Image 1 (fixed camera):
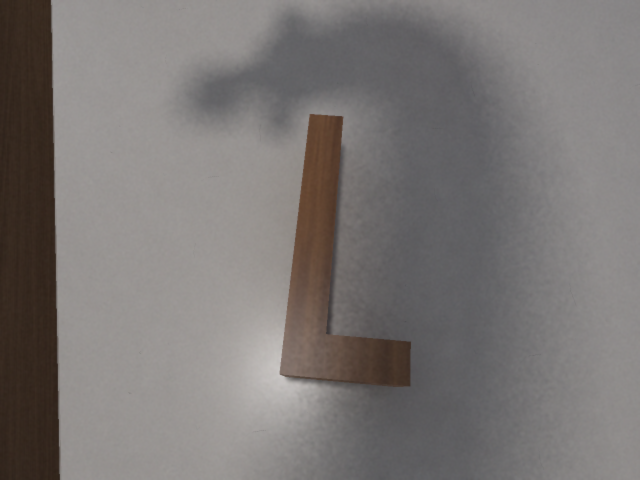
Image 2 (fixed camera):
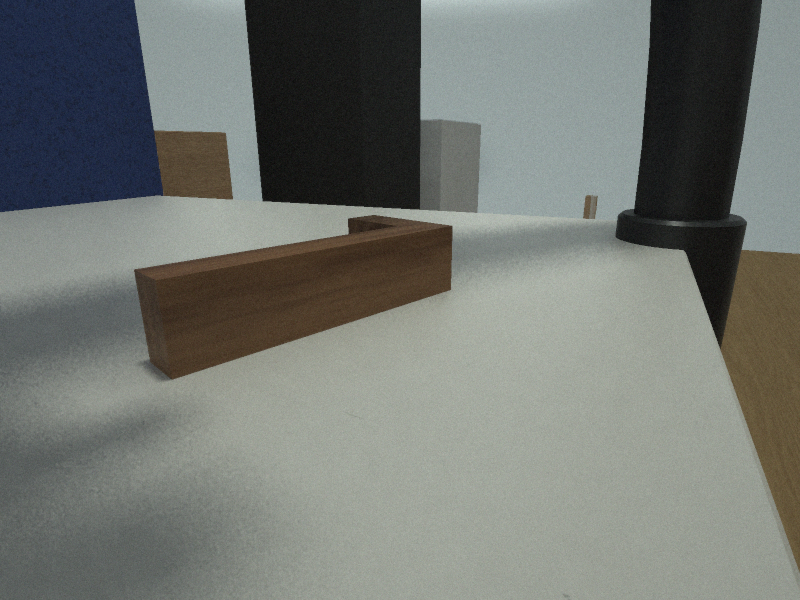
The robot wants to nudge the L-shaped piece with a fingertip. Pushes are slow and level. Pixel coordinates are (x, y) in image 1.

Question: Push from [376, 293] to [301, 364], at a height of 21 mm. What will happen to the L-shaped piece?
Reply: It slides, and turns clockwise by about 10° (seen from above).
